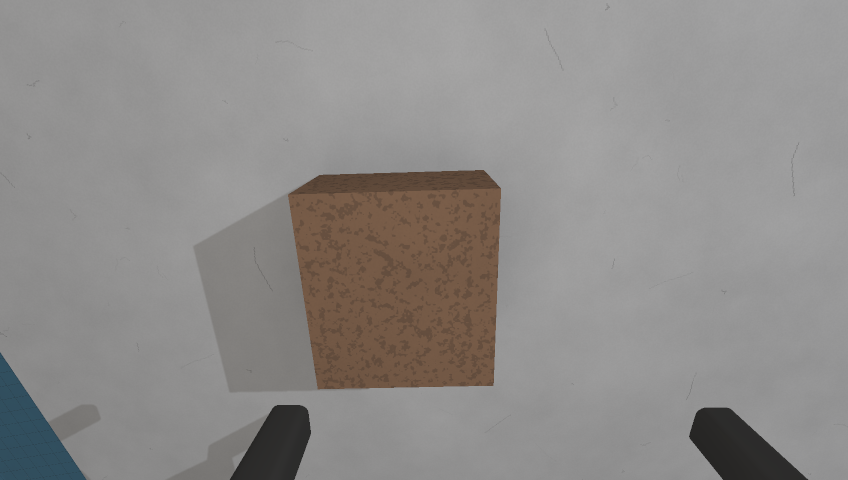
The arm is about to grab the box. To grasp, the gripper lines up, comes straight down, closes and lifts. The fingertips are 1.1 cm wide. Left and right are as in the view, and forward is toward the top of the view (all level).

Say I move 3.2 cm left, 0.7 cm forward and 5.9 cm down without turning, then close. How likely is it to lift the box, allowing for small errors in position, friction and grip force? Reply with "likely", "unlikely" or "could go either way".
could go either way

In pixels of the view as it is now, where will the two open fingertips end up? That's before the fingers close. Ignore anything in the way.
(270, 292) and (516, 293)

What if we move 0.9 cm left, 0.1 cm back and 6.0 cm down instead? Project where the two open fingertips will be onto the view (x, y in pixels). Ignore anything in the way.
(331, 309) and (571, 310)

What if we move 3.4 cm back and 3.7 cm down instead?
(347, 414) and (605, 415)
